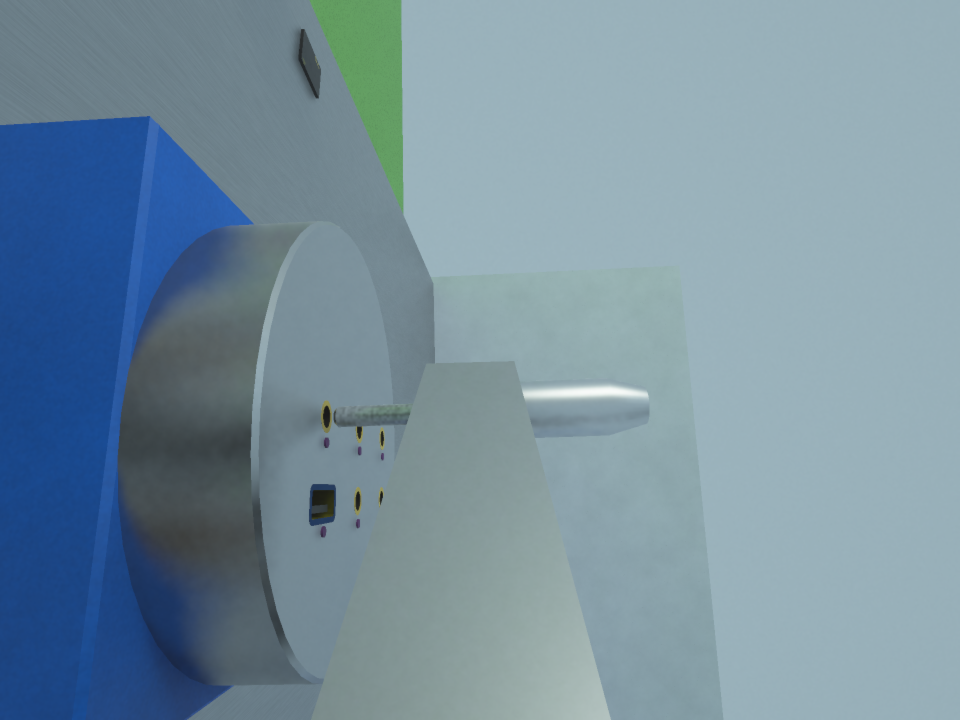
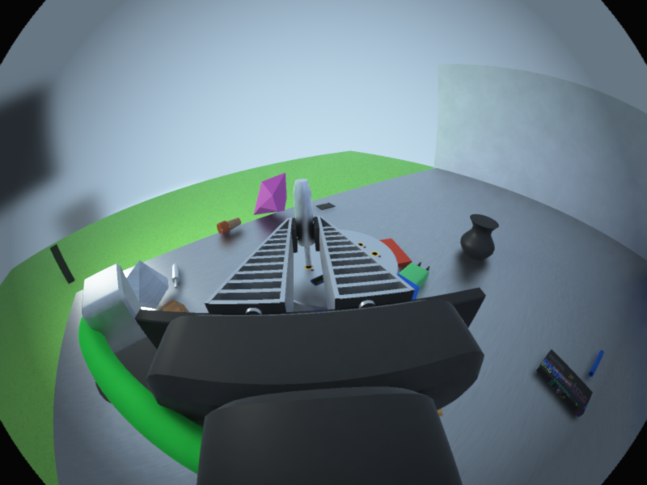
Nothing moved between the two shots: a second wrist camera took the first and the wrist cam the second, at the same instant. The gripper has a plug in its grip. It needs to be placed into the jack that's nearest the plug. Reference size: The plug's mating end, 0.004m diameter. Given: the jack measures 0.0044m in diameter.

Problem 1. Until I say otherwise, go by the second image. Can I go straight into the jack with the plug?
Yes. It's lined up and straight, so push it straight in.

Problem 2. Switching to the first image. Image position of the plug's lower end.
(335, 417)

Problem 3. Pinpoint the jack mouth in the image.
(326, 416)

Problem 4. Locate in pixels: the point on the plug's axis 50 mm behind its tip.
(597, 406)

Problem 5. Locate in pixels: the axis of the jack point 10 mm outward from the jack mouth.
(377, 414)

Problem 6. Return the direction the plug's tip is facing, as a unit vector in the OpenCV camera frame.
[-1.00, 0.04, 0.04]

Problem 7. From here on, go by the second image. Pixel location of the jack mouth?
(308, 266)

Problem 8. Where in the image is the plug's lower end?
(308, 264)

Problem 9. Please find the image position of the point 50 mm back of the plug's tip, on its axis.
(302, 194)

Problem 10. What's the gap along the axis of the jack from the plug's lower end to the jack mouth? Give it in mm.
2 mm

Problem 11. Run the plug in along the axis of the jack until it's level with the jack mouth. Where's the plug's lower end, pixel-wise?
(308, 266)

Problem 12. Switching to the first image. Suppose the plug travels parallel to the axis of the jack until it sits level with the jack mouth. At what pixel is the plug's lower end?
(326, 417)
